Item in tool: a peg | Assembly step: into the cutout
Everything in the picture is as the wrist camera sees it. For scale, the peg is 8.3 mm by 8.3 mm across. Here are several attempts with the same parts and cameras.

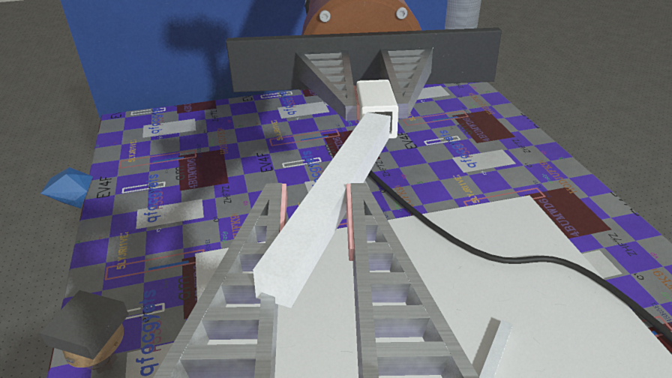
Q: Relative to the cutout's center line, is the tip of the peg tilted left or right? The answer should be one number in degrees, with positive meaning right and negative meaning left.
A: 21
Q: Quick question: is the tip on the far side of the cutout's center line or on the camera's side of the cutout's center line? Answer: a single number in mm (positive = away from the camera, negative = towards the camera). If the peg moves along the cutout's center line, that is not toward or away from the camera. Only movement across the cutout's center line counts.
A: -1
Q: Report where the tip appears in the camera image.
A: [377, 125]
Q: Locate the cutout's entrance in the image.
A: [379, 123]
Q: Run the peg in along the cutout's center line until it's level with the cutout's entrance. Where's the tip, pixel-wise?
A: [376, 121]
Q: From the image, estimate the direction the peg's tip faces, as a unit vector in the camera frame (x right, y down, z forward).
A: [0.34, -0.52, 0.79]

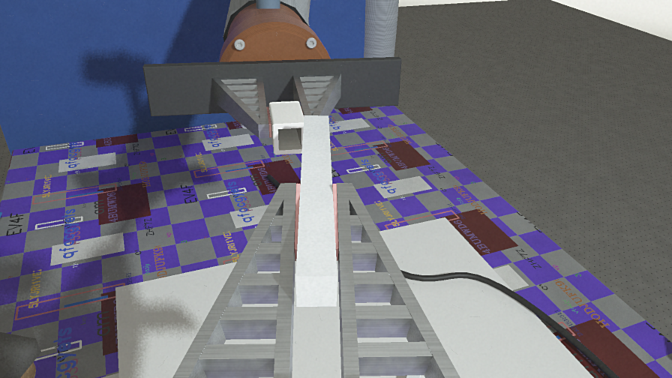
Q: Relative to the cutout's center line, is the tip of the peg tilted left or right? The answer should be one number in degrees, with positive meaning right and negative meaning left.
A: 8
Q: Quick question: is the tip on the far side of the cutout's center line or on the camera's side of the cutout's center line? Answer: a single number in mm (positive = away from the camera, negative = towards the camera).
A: -7
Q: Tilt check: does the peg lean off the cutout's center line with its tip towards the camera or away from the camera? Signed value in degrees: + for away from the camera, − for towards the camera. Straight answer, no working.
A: -1
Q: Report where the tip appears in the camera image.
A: [316, 126]
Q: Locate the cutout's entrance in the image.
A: [290, 139]
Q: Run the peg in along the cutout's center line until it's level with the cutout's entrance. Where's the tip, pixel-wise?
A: [311, 114]
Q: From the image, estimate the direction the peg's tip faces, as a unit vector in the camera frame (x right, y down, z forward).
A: [-0.03, -0.51, 0.86]

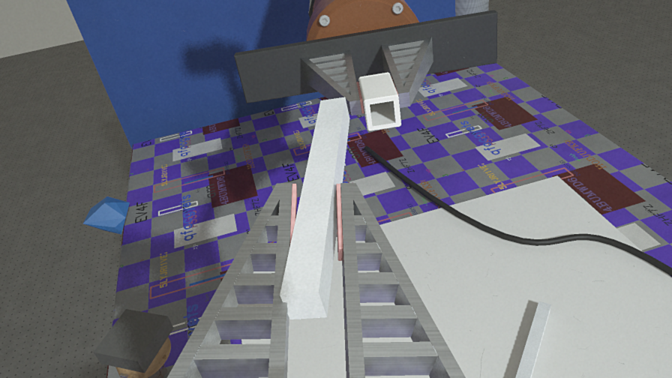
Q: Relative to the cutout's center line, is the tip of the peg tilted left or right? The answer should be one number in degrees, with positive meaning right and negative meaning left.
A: 8
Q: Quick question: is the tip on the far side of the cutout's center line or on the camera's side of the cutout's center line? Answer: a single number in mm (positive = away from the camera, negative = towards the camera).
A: -9
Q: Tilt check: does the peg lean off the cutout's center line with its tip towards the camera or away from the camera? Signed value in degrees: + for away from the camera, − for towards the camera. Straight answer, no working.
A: -7
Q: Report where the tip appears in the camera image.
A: [335, 109]
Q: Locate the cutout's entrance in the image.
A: [382, 113]
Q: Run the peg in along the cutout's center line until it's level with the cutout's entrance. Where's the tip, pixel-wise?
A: [334, 99]
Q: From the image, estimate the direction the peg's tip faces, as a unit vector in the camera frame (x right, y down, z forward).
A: [0.08, -0.63, 0.77]

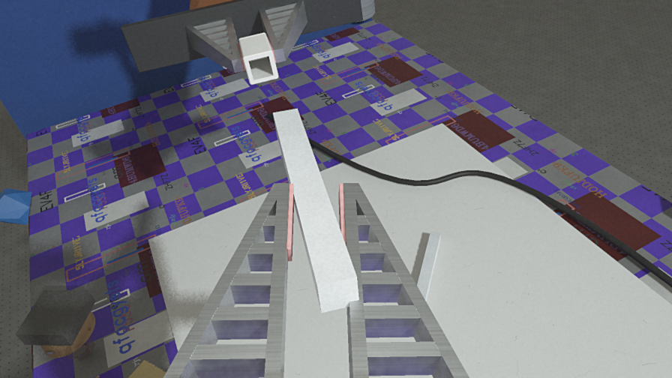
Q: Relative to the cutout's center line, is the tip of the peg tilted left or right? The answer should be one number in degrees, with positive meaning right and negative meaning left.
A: 1
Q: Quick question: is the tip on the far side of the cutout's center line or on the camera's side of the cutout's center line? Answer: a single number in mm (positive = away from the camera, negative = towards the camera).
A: 2
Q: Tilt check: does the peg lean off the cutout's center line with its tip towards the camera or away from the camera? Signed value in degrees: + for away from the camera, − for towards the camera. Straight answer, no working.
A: 0
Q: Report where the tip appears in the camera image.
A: [286, 121]
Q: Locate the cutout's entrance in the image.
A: [261, 68]
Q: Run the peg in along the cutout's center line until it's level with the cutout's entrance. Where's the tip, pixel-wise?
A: [269, 70]
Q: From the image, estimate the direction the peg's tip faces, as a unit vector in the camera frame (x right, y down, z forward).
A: [-0.21, -0.55, 0.81]

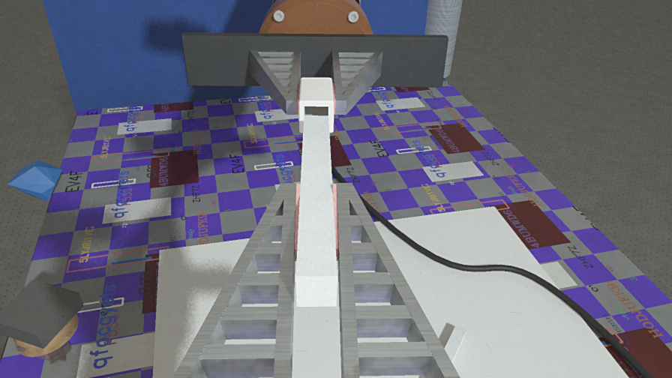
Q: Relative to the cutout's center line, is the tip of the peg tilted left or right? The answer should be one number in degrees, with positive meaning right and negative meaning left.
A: 0
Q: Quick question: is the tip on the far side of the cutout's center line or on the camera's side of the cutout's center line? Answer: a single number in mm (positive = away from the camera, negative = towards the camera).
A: 0
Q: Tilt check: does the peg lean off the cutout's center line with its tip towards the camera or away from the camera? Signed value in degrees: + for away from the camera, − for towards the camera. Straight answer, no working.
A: 0
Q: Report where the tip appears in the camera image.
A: [316, 126]
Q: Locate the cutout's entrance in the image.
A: [316, 117]
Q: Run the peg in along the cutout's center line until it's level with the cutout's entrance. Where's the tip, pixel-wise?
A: [316, 117]
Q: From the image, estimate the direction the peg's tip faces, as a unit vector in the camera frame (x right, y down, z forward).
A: [-0.03, -0.51, 0.86]

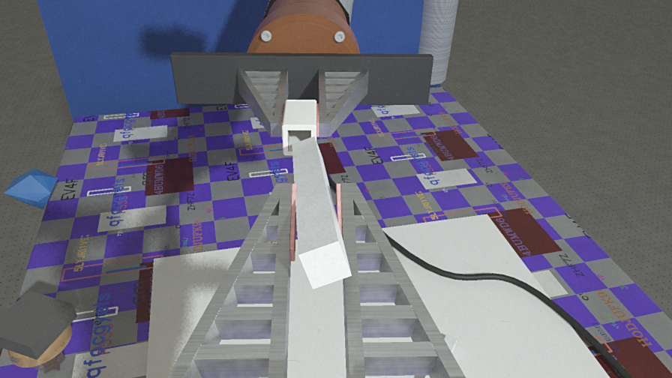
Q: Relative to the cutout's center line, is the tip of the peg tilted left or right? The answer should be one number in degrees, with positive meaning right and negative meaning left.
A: -3
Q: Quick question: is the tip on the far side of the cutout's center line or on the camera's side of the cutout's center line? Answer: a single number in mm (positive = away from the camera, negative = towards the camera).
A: 0
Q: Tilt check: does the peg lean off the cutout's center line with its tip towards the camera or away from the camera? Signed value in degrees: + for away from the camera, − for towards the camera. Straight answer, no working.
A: 11
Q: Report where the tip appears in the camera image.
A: [307, 150]
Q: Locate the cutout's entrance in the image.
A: [299, 141]
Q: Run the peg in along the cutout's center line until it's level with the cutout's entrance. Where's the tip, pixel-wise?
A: [307, 140]
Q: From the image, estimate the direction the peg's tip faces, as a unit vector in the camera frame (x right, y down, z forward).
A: [-0.10, -0.34, 0.93]

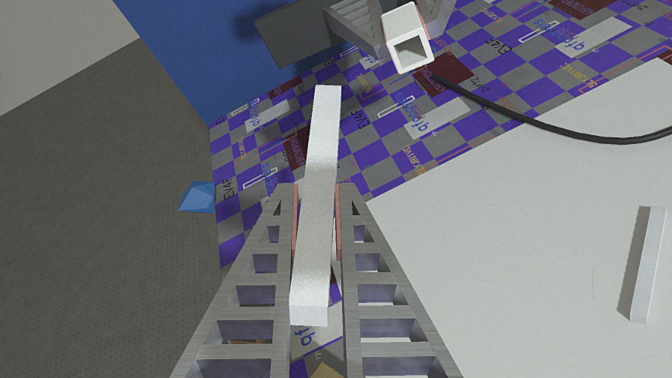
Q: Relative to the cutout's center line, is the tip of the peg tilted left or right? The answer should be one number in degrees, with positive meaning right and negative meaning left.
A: 3
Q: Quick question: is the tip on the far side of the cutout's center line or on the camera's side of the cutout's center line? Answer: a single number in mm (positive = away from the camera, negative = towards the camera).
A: 10
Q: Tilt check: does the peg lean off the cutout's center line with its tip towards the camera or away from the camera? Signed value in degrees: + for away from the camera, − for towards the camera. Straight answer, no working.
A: -7
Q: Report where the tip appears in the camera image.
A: [328, 96]
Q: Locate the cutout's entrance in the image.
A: [410, 52]
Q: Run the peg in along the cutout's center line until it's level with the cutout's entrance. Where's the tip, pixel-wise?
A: [328, 90]
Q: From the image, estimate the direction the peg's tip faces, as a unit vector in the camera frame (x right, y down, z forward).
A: [0.04, -0.71, 0.70]

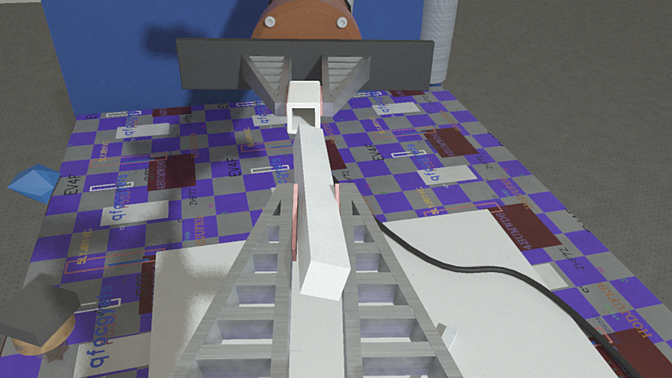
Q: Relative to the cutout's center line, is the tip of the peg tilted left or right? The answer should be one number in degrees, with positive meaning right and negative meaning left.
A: -3
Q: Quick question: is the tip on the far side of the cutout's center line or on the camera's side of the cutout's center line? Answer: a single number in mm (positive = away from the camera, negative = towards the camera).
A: 0
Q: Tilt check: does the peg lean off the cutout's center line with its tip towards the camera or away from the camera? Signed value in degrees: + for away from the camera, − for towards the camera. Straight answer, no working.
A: 4
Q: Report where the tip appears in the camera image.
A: [307, 137]
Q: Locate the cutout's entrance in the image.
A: [303, 119]
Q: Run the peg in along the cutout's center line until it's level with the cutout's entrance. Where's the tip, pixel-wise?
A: [308, 120]
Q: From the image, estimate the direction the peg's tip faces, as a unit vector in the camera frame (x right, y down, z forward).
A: [-0.09, -0.44, 0.89]
